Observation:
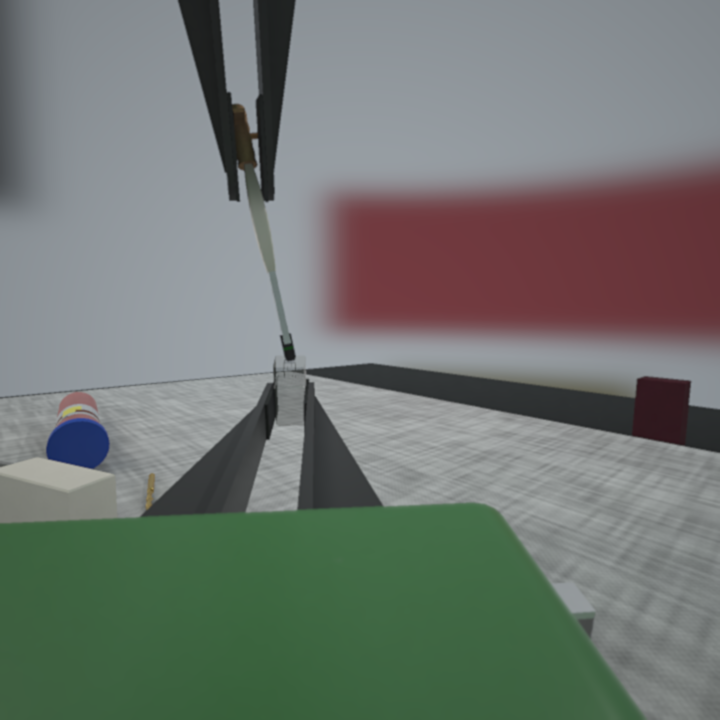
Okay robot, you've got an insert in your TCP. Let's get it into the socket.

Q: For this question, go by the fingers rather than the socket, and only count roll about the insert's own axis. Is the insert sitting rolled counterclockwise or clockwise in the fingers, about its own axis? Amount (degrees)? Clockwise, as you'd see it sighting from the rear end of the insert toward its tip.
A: Unclear from this view: probably between 37 deg clockwise and 6 deg counterclockwise. I'd look again from closer, or from another side.

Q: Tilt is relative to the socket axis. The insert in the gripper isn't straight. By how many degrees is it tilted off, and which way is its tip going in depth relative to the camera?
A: 16°, tip toward the camera

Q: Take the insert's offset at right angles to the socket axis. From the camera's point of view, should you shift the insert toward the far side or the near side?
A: The far side

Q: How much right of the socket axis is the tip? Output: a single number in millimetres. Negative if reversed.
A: +0.5

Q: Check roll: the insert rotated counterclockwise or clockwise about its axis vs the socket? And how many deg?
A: Can't tell exactly from this view: somewhere between 6 deg clockwise and 37 deg counterclockwise. I'd look again from closer, or from another side.

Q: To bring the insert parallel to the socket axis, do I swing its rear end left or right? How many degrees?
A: 10 deg right

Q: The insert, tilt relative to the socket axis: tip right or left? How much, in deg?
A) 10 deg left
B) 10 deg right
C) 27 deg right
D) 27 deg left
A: B
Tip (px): [291, 360]
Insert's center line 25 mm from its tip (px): [274, 287]
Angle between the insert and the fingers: 20 deg
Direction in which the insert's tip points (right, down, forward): [0.19, 0.97, 0.15]
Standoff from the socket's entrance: 2.7 mm
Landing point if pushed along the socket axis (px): [291, 367]
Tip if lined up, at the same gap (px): [289, 354]
